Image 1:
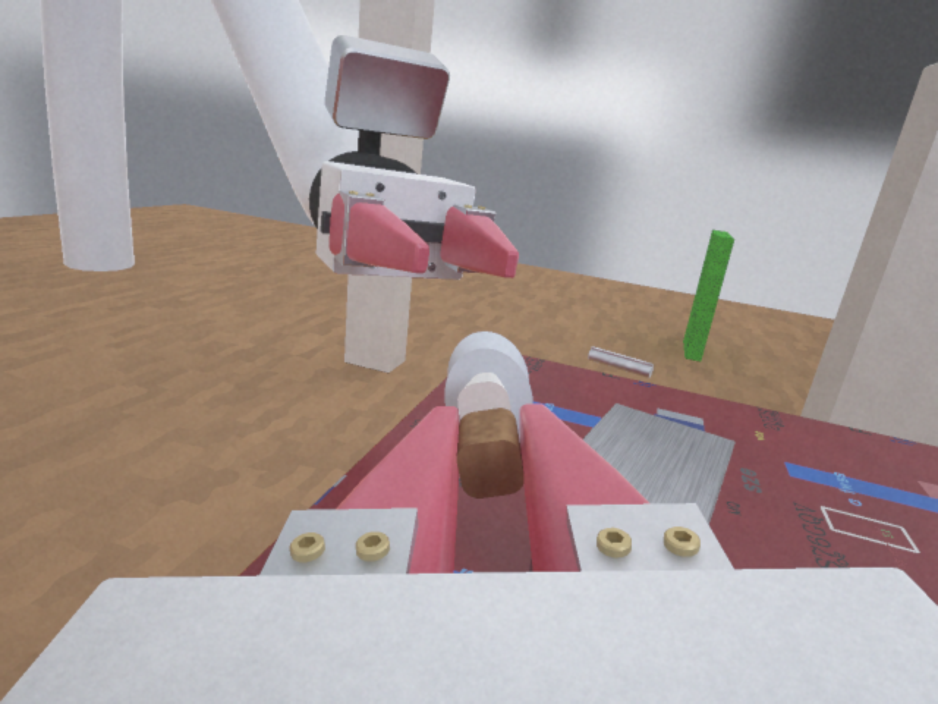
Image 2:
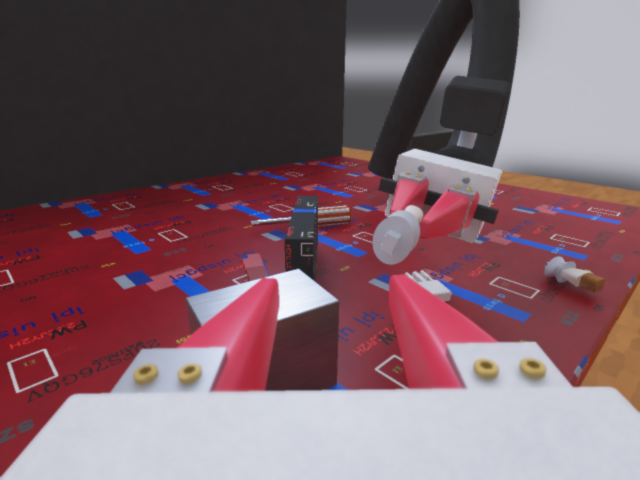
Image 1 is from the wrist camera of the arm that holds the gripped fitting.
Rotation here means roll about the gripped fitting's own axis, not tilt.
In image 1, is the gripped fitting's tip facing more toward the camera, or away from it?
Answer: away
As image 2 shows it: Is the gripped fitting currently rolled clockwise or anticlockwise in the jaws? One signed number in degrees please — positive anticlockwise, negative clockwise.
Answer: -8
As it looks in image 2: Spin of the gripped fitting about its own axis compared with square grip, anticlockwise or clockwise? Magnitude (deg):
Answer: 8° clockwise
